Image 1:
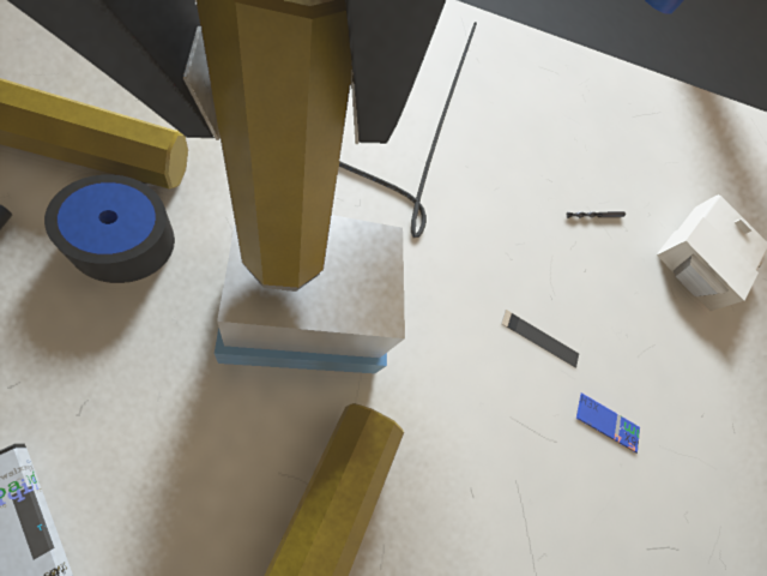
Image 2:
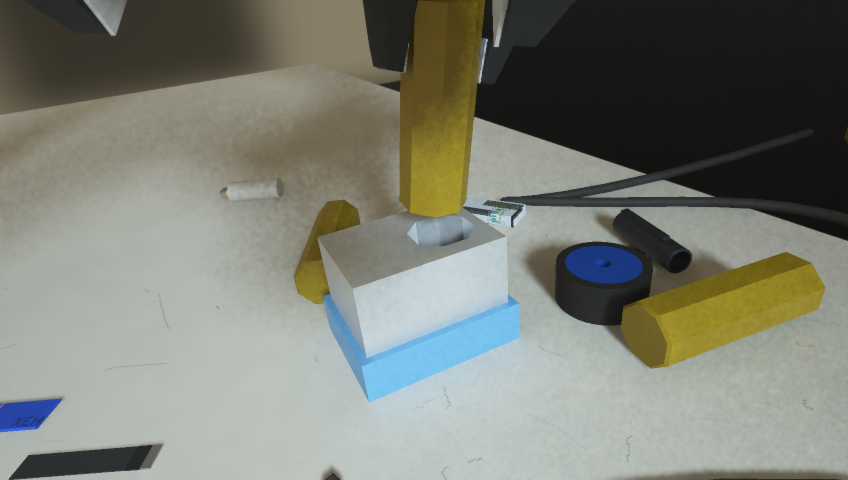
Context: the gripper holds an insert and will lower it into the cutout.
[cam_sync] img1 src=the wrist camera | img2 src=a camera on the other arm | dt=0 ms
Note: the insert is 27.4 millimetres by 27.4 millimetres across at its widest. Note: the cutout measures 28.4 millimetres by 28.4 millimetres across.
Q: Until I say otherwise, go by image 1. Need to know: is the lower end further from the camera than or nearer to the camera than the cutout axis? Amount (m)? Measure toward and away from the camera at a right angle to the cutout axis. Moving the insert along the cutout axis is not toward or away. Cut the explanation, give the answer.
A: Nearer, 0.0054 m
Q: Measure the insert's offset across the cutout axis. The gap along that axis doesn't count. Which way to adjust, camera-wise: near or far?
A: Far.
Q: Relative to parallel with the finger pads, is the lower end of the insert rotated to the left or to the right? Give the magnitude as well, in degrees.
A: Left, 11 degrees
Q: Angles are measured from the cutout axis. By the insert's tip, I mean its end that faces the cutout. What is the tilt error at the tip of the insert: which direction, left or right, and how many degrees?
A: Right, 5°
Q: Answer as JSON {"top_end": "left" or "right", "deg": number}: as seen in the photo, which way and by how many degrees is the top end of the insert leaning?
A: {"top_end": "left", "deg": 5}
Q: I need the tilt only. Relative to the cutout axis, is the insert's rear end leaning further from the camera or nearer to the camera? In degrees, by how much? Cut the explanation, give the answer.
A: Further, 8 degrees
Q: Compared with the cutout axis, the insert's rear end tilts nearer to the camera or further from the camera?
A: Further
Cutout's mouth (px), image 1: (283, 256)
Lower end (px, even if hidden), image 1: (285, 255)
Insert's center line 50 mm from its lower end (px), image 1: (284, 133)
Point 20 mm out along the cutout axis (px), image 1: (287, 228)
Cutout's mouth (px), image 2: (441, 229)
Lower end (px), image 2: (432, 203)
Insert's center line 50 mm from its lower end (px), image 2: (438, 89)
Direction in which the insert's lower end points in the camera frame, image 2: [-0.04, 0.84, 0.54]
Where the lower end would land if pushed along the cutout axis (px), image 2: (435, 225)
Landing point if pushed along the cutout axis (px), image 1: (283, 268)
